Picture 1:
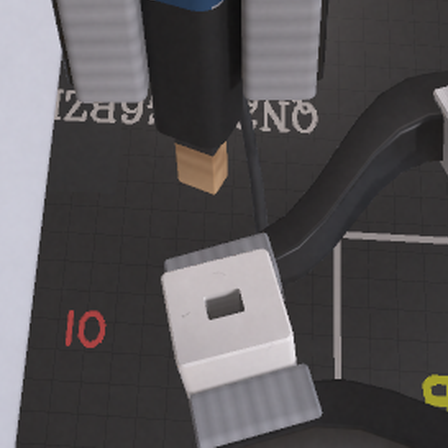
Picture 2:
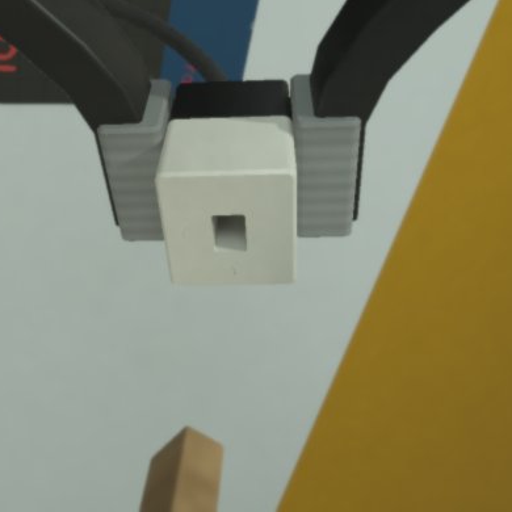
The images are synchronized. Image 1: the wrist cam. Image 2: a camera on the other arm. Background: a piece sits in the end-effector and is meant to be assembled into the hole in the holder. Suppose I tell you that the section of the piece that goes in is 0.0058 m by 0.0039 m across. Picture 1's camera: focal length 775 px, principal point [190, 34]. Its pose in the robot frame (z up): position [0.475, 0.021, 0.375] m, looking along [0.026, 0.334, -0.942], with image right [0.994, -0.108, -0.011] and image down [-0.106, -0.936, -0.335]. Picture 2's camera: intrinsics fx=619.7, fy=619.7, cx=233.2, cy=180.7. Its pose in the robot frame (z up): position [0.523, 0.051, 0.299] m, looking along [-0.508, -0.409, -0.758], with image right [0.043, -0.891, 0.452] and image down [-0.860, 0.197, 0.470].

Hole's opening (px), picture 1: [224, 303]
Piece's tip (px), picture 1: [203, 178]
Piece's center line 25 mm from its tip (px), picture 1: [193, 36]
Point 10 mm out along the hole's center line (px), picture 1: [216, 271]
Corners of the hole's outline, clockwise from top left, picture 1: [203, 296], [239, 287], [245, 311], [208, 320]
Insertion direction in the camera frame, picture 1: [0.15, 0.73, 0.67]
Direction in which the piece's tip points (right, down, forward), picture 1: [0.05, 0.78, 0.62]
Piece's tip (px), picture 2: [187, 451]
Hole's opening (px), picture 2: [229, 233]
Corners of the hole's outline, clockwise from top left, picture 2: [210, 215], [245, 214], [247, 251], [214, 252]
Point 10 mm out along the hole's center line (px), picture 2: [226, 292]
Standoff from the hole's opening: 29.6 mm
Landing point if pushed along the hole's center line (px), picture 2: [209, 227]
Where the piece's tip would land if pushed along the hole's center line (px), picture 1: [227, 288]

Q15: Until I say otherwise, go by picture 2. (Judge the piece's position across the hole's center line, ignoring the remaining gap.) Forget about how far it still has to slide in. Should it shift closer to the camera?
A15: No

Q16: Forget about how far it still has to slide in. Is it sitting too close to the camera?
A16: Yes

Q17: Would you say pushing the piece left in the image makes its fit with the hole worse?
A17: Yes

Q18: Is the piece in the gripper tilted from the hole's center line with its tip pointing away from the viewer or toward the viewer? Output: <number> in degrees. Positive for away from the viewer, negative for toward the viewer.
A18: +5.4

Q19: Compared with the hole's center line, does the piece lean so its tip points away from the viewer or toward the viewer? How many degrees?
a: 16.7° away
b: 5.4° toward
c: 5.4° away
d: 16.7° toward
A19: c

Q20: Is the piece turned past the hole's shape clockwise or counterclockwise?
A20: clockwise

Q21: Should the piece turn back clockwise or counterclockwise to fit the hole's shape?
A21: counterclockwise

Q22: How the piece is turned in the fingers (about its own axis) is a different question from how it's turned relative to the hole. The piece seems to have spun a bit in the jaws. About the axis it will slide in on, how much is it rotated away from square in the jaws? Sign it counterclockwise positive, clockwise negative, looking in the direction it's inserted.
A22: -26.2°

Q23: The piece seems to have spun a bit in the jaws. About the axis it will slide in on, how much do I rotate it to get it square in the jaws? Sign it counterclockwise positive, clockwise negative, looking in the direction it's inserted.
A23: 26.2°

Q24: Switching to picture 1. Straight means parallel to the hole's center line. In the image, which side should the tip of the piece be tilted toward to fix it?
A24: Right
